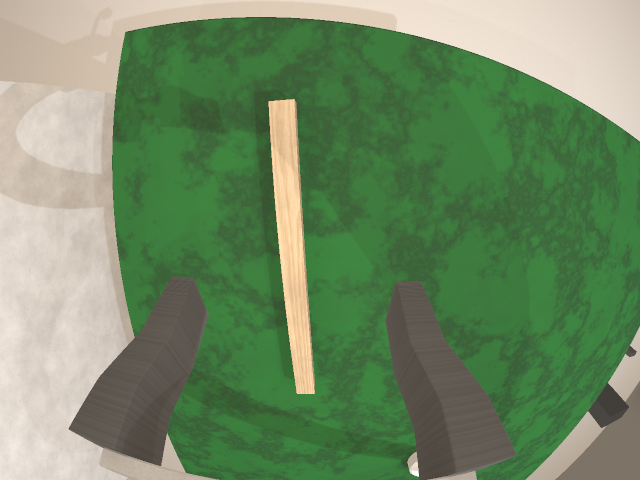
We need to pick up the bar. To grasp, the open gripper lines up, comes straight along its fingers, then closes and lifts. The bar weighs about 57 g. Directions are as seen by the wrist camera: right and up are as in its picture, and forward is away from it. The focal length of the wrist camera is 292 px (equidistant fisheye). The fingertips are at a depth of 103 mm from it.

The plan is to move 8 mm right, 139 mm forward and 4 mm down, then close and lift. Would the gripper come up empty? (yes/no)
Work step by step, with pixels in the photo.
Open fingertips: [276, 270] and [359, 271]
Their height above the table: 8 mm
Way in: clear.
The fingers overlap it by 15 mm from their tips.
Width at the pads: 18 mm
Once gripped, the pads press on it head-on.
Weight: about 57 g
Center of mass: [294, 273]
The pads can hold that.
Answer: no

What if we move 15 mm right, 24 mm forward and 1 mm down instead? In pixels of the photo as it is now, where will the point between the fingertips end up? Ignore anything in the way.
[332, 292]

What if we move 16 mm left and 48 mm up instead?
[250, 168]

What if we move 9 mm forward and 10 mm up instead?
[295, 272]

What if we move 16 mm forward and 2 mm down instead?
[297, 299]
